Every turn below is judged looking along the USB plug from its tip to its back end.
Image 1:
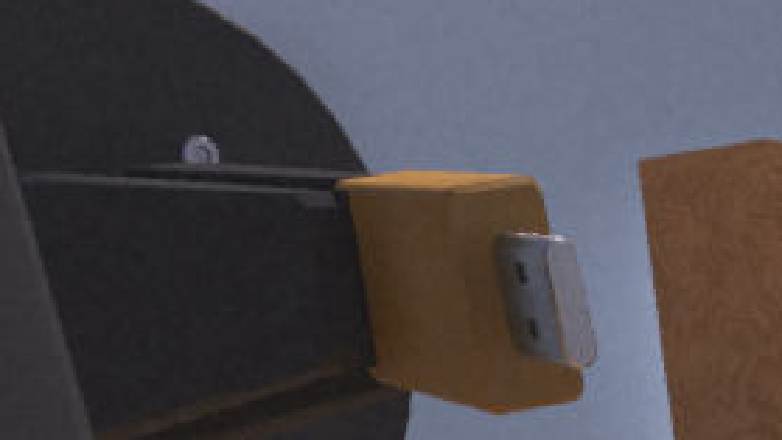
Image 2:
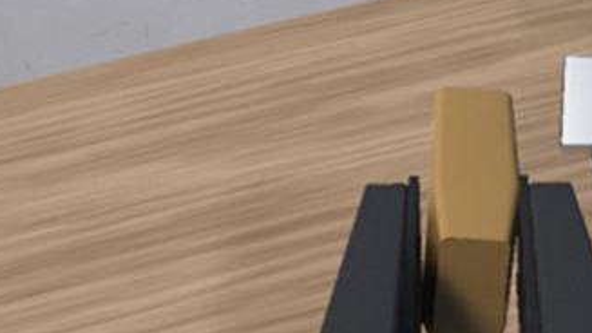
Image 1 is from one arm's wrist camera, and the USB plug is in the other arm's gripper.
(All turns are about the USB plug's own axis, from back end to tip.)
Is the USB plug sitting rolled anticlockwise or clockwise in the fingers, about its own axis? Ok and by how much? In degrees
5 degrees anticlockwise
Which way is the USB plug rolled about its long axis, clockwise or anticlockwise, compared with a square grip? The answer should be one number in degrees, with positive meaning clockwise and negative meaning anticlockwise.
-5
